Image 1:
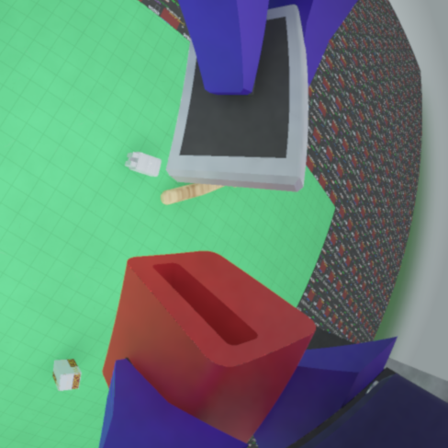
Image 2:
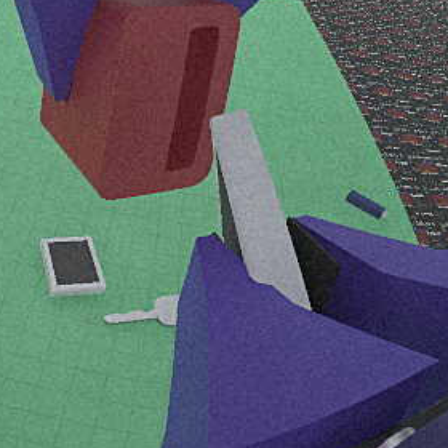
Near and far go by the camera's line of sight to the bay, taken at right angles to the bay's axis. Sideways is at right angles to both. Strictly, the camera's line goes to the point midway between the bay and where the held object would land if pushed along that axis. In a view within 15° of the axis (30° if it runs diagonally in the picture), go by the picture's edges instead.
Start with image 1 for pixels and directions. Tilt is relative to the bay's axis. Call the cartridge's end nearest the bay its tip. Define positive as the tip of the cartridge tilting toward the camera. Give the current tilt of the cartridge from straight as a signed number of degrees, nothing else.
25.9
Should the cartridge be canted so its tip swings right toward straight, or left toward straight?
Right
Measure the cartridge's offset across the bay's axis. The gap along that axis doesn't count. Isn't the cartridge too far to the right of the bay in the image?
Yes
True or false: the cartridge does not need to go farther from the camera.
True
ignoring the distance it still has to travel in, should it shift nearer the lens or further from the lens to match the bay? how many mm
nearer the lens, 7.6 mm
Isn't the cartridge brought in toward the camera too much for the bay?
No
